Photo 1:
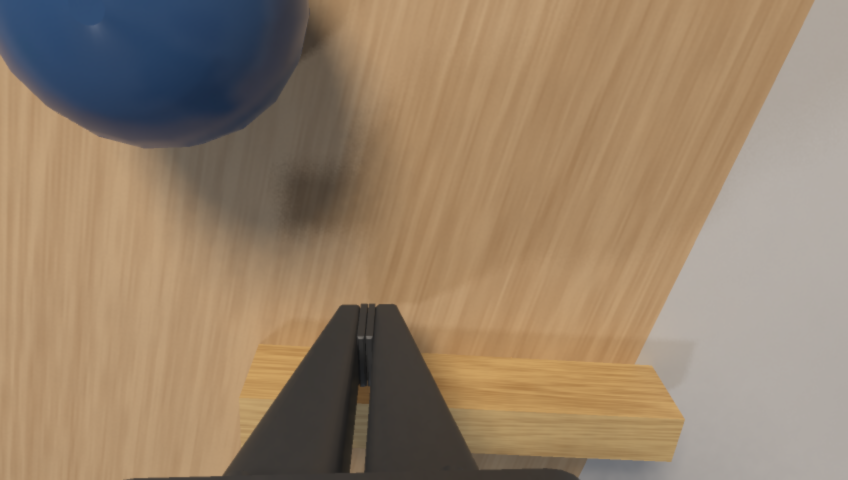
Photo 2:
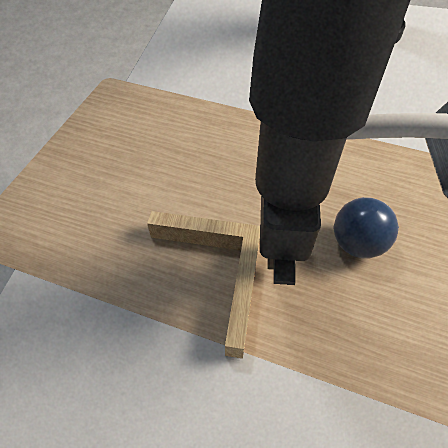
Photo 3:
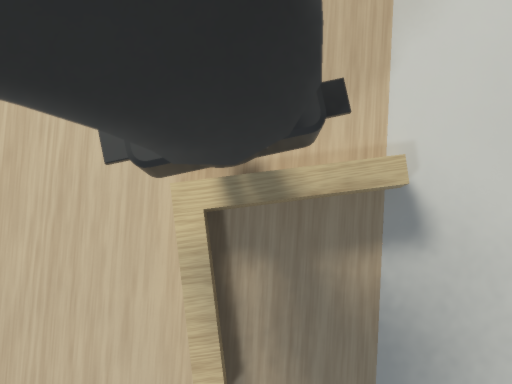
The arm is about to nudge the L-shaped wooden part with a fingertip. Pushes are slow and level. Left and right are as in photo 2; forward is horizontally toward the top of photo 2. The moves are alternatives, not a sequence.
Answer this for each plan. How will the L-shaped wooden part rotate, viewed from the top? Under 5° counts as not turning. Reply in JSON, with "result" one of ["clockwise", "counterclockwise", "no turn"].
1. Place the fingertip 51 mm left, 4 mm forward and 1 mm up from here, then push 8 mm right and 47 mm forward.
{"result": "no turn"}
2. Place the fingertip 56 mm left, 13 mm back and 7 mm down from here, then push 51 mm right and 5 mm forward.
{"result": "counterclockwise"}
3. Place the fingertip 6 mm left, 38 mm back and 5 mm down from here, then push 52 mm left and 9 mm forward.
{"result": "clockwise"}
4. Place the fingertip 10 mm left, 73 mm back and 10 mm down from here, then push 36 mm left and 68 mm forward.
{"result": "clockwise"}
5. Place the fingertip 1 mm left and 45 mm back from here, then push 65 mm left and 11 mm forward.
{"result": "clockwise"}
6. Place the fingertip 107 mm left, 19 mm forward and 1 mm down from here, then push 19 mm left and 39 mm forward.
{"result": "clockwise"}
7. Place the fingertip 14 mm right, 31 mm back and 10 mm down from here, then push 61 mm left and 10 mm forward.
{"result": "clockwise"}
